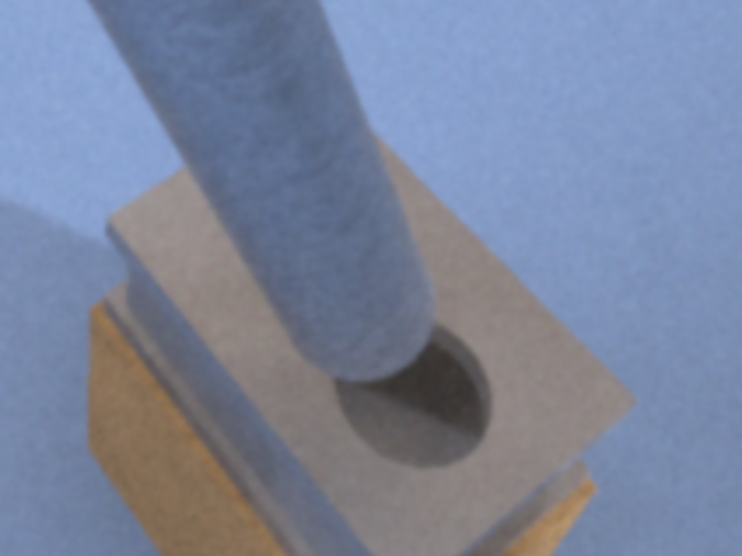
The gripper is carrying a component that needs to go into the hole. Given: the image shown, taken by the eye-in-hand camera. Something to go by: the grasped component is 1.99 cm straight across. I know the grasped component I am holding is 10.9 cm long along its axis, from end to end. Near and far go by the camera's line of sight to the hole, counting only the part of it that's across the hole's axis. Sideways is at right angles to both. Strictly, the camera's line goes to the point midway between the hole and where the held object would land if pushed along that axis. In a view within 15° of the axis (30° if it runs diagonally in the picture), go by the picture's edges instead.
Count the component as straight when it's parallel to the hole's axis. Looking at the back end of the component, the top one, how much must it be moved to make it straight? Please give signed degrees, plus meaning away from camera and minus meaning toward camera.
+11°

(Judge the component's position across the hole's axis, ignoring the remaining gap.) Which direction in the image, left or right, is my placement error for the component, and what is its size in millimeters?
Left, 9.6 mm

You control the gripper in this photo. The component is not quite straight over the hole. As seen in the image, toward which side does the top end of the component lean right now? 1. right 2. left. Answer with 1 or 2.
2
